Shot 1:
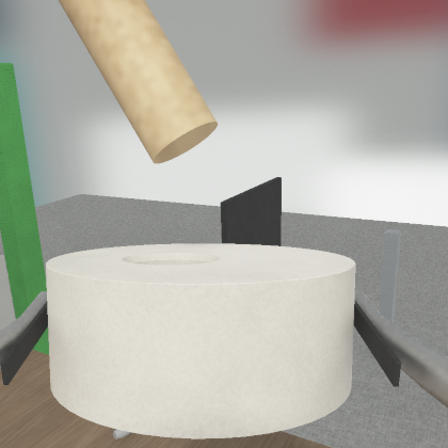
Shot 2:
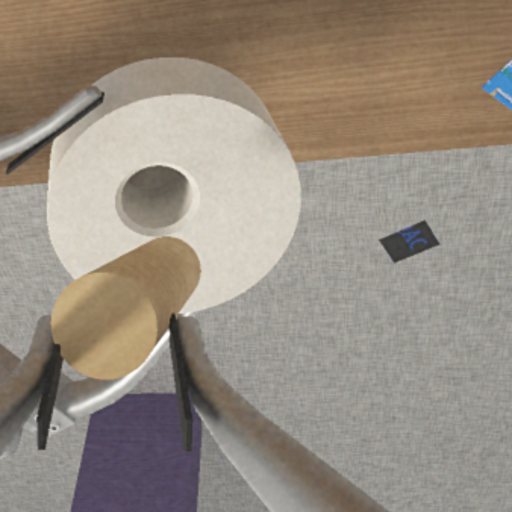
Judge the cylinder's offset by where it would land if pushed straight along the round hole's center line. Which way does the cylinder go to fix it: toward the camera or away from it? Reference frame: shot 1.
Away from the camera, 3.5 mm.
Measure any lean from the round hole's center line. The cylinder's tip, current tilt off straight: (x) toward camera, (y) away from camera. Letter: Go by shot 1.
x
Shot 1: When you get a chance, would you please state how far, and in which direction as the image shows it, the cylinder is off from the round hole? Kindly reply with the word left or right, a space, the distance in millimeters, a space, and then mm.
right 3.9 mm
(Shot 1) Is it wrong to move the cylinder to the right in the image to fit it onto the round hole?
Yes
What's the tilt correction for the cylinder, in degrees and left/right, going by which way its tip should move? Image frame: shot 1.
29.8° left
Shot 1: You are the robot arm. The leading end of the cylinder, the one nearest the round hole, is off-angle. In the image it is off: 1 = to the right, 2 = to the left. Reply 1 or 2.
1
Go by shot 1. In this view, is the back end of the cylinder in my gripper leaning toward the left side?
Yes
